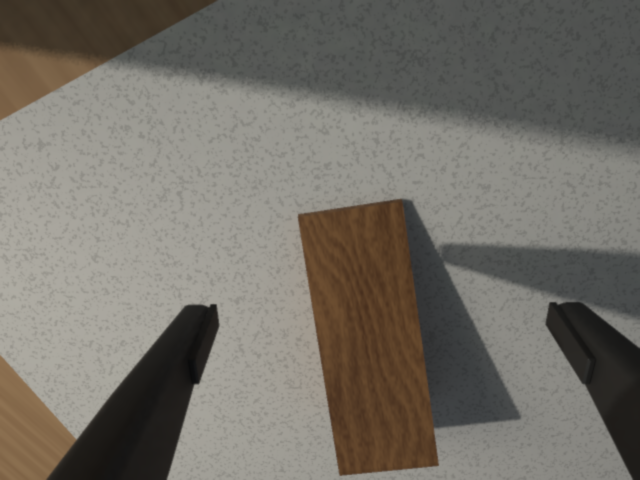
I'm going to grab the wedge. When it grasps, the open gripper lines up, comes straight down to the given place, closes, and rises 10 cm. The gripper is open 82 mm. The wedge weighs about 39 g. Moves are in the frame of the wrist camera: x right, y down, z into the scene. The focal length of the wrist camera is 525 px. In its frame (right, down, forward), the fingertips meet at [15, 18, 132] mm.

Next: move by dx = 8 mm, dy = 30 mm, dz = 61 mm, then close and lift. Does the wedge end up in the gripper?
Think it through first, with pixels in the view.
Open fingertips: [270, 370] and [494, 370]
Their height above the table: 20 mm
Way in: clear.
The fingers overlap it by 5 mm from their tips.
Width at the pads: 38 mm
Once gripped, the pads press on it about 5° from head-on.
Weight: about 39 g
Center of mass: [373, 360], 2 mm horizontally from the middle of where it's gripped
The pads can hold that.
Answer: Yes

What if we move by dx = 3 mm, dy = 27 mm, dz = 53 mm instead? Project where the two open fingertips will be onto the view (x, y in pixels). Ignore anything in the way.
[255, 369] and [489, 369]

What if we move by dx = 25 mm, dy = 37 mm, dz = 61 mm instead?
[317, 390] and [541, 390]
